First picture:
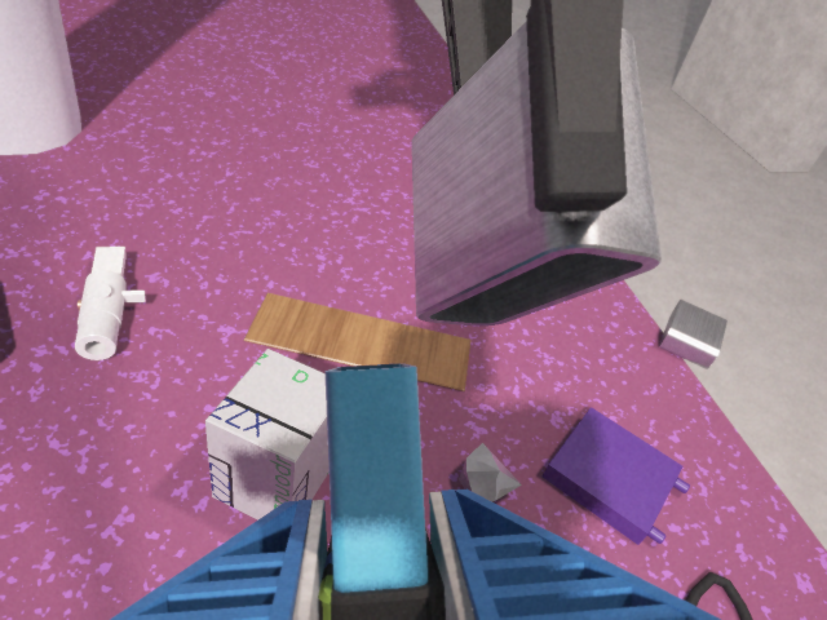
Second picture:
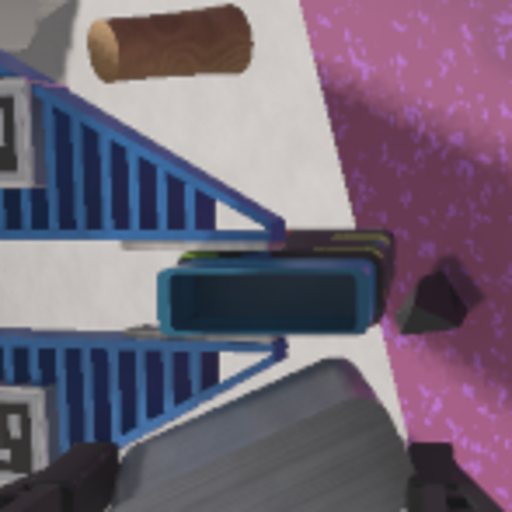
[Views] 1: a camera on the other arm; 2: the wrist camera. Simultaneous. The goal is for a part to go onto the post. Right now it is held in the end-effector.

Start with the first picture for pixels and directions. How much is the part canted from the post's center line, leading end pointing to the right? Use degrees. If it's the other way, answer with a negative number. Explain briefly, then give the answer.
Leading end at (521, 295)
20 mm back along its center line: (512, 153)
If it were straight, that would be at (511, 142)
The difference has a component of 2.7 px to the right
At about 7.59 px/mm, that's 2.7 / 7.59 = 0.4 mm
Its rear end leans asin(0.4 / 20) = 1° that way, so its leading end points to the left
So: -1
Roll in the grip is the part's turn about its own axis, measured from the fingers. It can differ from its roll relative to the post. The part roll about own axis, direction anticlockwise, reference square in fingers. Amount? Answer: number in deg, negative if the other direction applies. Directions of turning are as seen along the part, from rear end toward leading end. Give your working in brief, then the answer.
Across its leading end, its midline runs from (471, 289) to (568, 300)
Square in the fingers, that would run from (462, 295) to (580, 294)
So it's rolled about 23° anticlockwise
So: 23
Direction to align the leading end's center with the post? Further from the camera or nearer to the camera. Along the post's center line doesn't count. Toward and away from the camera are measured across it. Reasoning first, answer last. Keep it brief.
Leading end at (521, 295), post at (370, 366)
Gap along the axis ≈ 8.0 mm
Pushed straight on, it lands at (525, 358)
Its miss has a component of 0.2 px further from the camera
Scale that way ≈ 0.14 px/mm
Offset = 0.2 / 0.14 = 1.4 mm
So: Nearer
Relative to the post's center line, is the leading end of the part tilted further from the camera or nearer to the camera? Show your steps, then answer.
If it were straight, the part would be seen about 95° from end-on
It's seen about 105° from end-on
Its rear end leans 105 - 95 = 10° further from the camera, so its leading end points nearer to the camera
So: Nearer
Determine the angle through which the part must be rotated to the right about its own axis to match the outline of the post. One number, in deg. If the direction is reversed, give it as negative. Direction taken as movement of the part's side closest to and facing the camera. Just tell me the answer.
-23
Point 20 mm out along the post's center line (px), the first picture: (363, 210)
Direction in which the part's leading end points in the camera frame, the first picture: [0.02, 0.97, -0.24]
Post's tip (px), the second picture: (263, 302)
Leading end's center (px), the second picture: (253, 448)
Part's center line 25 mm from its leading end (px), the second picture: (262, 500)
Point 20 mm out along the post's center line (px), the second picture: (243, 317)
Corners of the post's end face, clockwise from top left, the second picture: (155, 269), (369, 269), (369, 335), (158, 335)
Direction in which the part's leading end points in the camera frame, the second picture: [-0.17, -0.20, 0.96]
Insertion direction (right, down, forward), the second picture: [0.00, -0.16, 0.99]
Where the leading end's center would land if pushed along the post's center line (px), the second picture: (260, 436)
